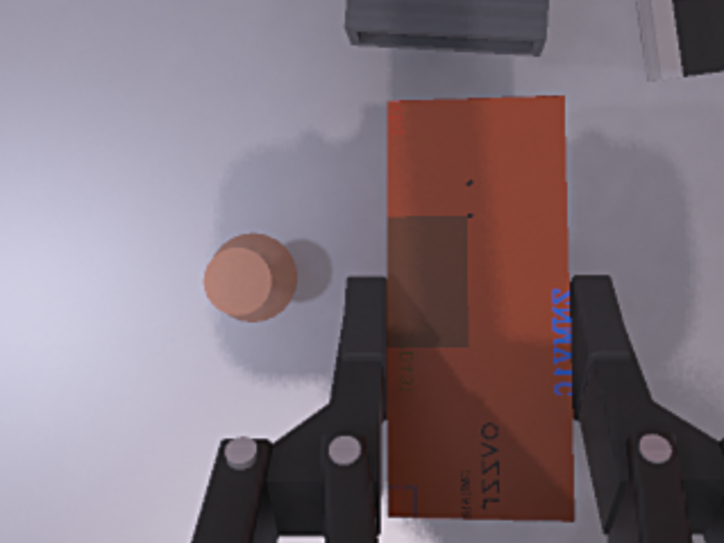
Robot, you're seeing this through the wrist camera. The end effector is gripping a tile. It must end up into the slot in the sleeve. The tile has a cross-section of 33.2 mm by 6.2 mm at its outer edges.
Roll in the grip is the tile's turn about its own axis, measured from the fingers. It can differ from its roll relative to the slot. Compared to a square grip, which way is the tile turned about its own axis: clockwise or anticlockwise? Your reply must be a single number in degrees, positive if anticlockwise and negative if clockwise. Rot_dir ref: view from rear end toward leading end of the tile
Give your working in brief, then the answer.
Across its leading end, its midline runs from [388, 104] to [563, 99]
Square in the fingers, that would run from [387, 102] to [561, 101]
So it's rolled about 6° anticlockwise
Answer: 6
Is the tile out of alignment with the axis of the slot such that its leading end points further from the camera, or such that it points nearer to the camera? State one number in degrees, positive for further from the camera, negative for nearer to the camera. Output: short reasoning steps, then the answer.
If it were straight, the tile would be seen about 76° from end-on
It's seen about 75° from end-on
Its rear end leans 76 - 75 = 1° nearer to the camera, so its leading end points further from the camera
Answer: 1
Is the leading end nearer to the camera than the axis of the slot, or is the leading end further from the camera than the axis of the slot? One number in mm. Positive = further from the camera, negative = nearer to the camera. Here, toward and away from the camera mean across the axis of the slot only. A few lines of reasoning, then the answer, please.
Leading end at [474, 102], slot at [444, 42]
Gap along the axis ≈ 11.3 mm
Pushed straight in, it lands at [479, 44]
Its miss has a component of 0.1 px nearer to the camera
Scale that way ≈ 1.68 px/mm
Offset = 0.1 / 1.68 = 0.1 mm
Answer: -0.1
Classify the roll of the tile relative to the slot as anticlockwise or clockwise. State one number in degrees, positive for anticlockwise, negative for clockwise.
3
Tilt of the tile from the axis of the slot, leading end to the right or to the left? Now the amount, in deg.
Left, 5 deg
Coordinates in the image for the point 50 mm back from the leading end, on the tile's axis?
[478, 367]
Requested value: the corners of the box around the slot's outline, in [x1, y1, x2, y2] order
[356, 31, 534, 52]
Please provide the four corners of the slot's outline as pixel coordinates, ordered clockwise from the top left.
[356, 31], [534, 41], [531, 52], [360, 42]
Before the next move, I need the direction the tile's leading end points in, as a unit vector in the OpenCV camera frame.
[0.00, -0.99, 0.10]
